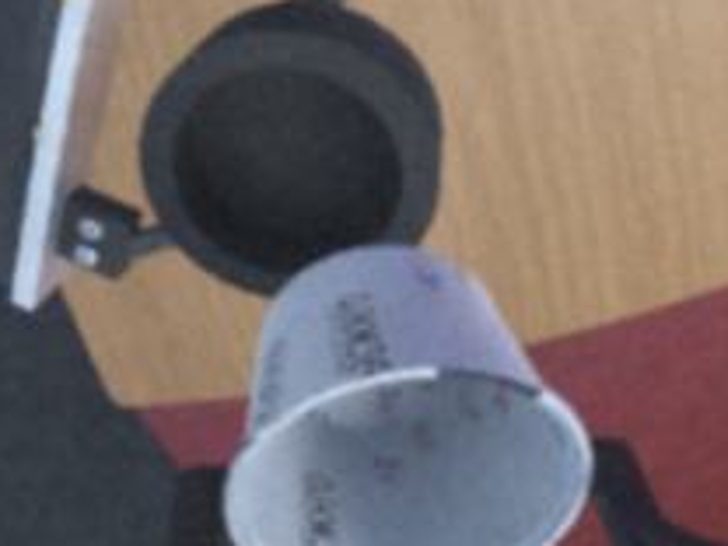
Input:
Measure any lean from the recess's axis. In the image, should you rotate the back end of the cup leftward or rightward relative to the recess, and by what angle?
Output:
Leftward, 11°

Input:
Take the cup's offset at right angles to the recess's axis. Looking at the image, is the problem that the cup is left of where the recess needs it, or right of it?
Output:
It's right of it.

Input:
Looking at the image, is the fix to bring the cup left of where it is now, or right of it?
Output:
The fix is to bring it left.

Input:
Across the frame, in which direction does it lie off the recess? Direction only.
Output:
right

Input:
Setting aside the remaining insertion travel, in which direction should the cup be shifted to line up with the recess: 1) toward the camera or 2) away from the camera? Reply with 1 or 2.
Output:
1

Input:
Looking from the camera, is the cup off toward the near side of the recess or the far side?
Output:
Far side

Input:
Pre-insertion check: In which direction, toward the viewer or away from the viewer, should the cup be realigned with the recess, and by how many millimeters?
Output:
Toward the viewer, 14.3 mm

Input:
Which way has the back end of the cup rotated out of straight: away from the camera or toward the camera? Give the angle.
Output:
Toward the camera, 4°

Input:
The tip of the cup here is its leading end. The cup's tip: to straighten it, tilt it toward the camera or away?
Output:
Toward, by 4°.

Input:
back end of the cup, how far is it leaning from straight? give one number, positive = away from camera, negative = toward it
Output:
-4°
